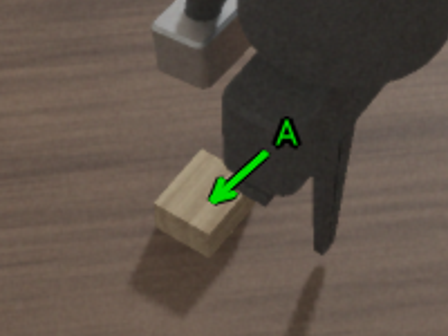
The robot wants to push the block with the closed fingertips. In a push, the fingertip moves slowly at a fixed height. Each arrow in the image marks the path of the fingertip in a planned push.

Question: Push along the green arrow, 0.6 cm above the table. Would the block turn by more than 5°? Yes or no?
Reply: No
